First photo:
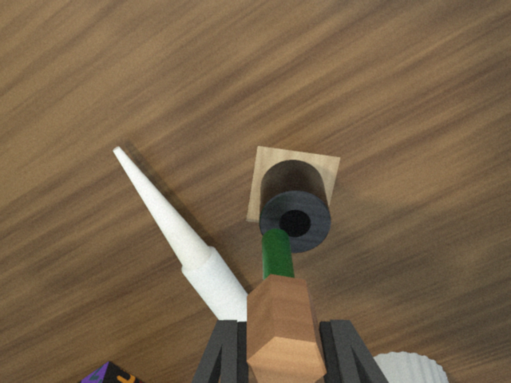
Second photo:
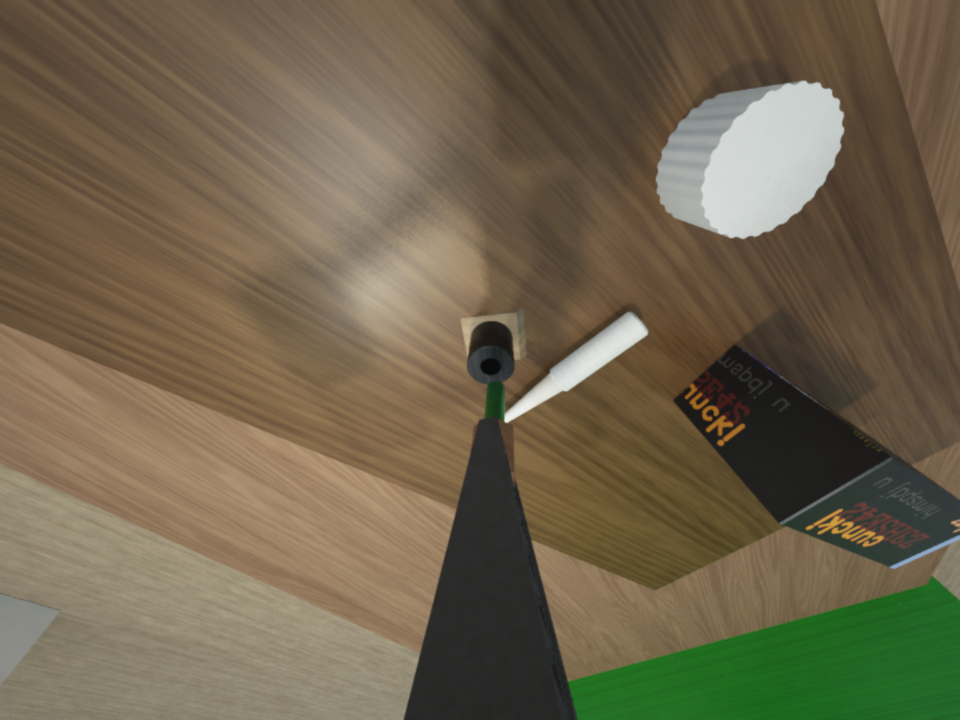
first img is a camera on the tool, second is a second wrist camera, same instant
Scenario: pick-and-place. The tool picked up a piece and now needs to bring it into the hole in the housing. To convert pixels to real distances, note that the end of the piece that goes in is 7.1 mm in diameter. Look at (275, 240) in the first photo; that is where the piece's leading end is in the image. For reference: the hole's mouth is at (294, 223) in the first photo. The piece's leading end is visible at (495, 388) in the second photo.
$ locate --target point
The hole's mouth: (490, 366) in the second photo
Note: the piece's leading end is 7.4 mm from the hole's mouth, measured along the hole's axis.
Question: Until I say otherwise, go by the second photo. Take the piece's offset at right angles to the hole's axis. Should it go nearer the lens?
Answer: Yes
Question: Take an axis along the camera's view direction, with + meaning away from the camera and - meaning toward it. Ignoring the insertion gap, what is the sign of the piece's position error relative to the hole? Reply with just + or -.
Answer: +
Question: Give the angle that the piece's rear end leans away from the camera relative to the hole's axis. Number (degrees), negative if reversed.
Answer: -2.1
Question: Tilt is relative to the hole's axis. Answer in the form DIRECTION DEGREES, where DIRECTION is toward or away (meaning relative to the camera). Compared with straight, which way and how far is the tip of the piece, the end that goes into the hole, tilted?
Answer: away 2.1
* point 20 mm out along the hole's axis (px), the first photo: (298, 266)
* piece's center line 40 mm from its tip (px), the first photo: (285, 353)
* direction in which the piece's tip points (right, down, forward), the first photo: [-0.01, -0.44, 0.90]
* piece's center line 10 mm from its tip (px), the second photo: (495, 404)
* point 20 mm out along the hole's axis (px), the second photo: (489, 400)
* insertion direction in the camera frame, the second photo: [0.04, -0.57, 0.82]
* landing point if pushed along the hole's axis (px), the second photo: (495, 376)
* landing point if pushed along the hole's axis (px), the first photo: (275, 226)
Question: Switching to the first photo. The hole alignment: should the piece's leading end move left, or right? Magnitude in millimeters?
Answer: right, 5.3 mm
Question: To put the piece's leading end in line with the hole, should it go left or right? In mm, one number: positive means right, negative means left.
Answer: 5.3
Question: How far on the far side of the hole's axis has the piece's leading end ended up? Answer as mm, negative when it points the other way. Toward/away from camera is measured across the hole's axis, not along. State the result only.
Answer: 0.5
